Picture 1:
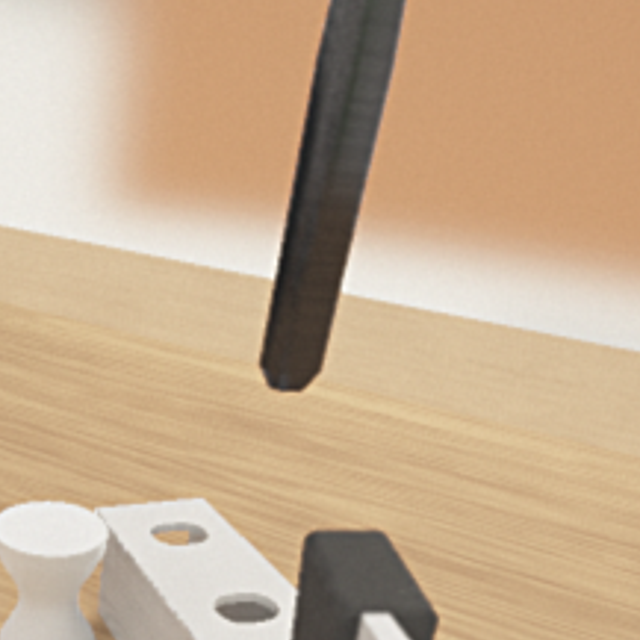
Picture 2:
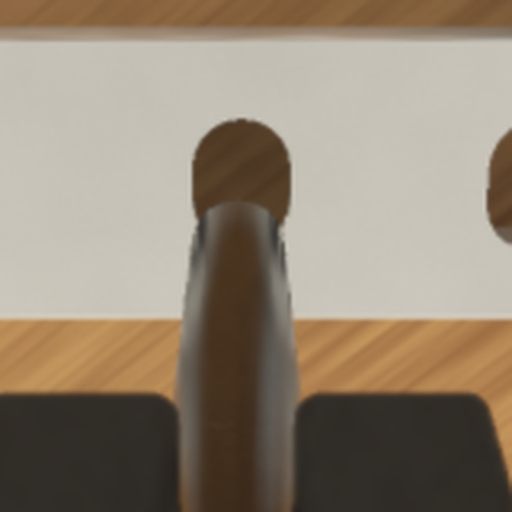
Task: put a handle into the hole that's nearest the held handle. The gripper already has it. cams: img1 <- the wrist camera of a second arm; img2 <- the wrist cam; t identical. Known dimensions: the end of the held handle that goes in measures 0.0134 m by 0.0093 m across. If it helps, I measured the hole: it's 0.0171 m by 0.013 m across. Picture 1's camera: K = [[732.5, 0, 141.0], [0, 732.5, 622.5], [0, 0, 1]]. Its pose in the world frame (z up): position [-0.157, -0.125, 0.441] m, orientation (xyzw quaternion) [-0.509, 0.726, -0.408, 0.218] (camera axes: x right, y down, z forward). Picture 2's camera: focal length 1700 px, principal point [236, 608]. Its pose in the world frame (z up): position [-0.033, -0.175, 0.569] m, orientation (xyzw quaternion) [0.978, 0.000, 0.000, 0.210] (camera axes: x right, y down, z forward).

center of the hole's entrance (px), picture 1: [246, 607]
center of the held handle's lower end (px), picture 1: [285, 387]
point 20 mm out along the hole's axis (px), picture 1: [262, 535]
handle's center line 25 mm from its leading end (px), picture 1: [315, 250]
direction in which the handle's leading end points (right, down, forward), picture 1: [-0.10, 0.81, 0.57]
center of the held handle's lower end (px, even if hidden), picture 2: [237, 260]
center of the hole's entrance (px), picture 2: [241, 186]
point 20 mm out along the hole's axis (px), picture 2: [241, 216]
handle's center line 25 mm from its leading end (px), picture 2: [237, 324]
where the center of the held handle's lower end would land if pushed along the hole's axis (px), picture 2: [237, 166]
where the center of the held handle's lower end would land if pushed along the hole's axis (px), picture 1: [238, 610]
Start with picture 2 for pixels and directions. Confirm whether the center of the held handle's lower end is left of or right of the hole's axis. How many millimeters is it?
1 mm left
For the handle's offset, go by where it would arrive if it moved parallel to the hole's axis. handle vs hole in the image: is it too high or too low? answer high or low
high
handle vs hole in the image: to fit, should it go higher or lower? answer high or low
low
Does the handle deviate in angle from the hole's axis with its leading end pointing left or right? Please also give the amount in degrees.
0.1° right
